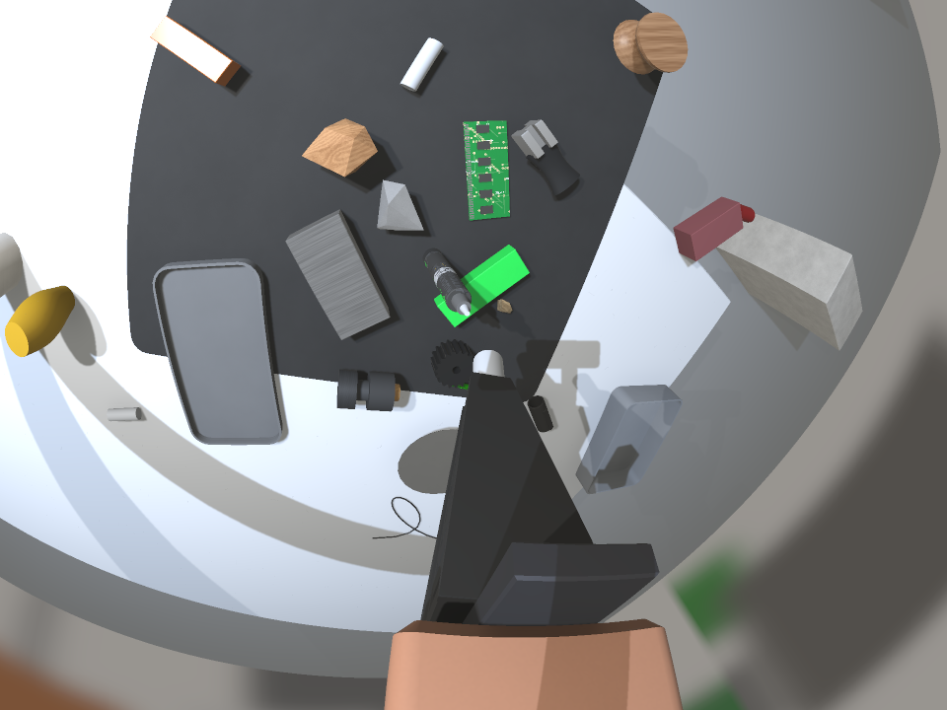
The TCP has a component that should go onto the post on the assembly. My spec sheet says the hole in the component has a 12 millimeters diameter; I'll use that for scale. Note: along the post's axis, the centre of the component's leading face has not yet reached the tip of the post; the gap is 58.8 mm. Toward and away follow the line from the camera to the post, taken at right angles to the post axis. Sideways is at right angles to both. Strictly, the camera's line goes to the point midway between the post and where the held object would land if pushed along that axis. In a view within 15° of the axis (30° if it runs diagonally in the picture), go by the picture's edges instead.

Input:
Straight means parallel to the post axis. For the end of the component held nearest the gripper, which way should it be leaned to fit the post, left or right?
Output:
right
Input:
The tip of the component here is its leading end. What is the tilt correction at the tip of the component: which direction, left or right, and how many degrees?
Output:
Left, 15°
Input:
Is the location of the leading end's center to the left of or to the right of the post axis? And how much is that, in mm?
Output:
4 mm left
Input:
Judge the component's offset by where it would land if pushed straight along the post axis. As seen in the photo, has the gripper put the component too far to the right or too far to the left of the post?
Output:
It has put it too far to the left.
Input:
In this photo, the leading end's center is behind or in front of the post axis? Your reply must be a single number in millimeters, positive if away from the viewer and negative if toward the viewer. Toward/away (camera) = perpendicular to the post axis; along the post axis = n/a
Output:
-5
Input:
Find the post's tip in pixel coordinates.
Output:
(467, 313)
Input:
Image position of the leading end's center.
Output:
(488, 361)
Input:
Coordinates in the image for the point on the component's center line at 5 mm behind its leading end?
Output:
(488, 368)
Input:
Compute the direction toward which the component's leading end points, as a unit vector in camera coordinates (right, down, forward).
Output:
[0.00, -0.55, 0.83]
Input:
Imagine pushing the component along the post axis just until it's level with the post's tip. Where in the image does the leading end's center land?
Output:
(458, 310)
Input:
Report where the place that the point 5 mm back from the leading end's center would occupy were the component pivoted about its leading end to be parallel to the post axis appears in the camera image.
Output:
(491, 367)
